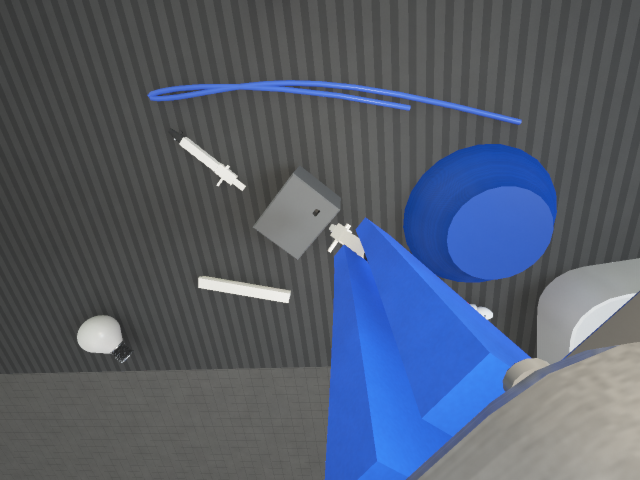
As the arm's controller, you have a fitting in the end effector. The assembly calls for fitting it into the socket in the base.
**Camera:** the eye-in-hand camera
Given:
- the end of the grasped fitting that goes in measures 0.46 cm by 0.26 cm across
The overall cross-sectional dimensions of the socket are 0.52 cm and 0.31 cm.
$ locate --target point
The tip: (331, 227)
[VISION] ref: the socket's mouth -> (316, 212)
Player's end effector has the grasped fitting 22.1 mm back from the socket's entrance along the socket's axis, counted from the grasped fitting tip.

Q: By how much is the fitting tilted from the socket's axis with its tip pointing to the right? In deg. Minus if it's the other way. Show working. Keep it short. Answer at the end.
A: Tip at (331, 227)
30 mm back along its center line: (349, 239)
If it were straight, that would be at (329, 247)
The difference has a component of 18.2 px to the right
At about 2.05 px/mm, that's 18.2 / 2.05 = 8.9 mm
Its tail end leans asin(8.9 / 30) = 17° that way, so its tip points to the left
Answer: -17
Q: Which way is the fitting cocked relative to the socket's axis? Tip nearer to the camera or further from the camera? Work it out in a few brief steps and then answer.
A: Tip at (331, 227)
30 mm back along its center line: (349, 239)
If it were straight, that would be at (329, 247)
The difference has a component of 10.4 px nearer to the camera
At about 1.9 px/mm, that's 10.4 / 1.9 = 5.5 mm
Its tail end leans asin(5.5 / 30) = 11° that way, so its tip points further from the camera
Answer: Further
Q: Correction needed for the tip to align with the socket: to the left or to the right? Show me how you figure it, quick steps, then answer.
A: Tip at (331, 227), socket at (316, 212)
Gap along the axis ≈ 22.1 mm
Pushed straight in, it lands at (333, 215)
Its miss has a component of 17.5 px to the right
Scale that way ≈ 1.55 px/mm
Offset = 17.5 / 1.55 = 11.3 mm
Answer: Left
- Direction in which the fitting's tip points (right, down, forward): [-0.24, -0.22, 0.94]
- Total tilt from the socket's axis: 20°
